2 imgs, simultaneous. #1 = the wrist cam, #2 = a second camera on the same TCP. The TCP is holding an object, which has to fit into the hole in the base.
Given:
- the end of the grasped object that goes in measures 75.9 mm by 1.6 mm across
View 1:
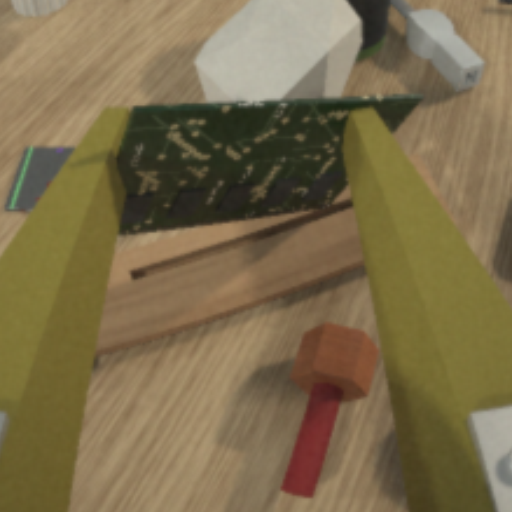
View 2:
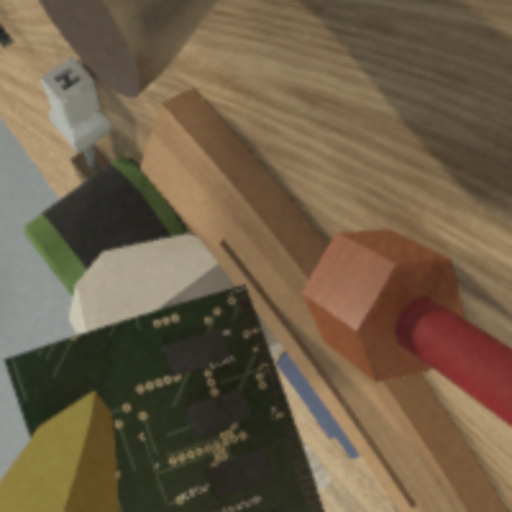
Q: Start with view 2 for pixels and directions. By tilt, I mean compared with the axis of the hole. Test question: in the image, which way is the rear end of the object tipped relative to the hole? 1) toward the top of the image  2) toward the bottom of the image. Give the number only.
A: 1
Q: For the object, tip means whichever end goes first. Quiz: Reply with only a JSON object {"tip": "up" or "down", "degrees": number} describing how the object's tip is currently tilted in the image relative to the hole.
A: {"tip": "down", "degrees": 17}
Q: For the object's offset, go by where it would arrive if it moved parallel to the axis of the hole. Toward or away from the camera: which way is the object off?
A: Away from the camera
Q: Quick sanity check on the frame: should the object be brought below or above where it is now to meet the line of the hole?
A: Above
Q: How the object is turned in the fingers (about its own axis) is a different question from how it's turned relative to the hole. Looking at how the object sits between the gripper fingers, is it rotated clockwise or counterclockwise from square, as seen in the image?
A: Counterclockwise
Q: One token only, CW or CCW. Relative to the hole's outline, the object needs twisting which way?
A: CCW
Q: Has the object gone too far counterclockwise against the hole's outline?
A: No
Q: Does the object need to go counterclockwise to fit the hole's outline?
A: Yes
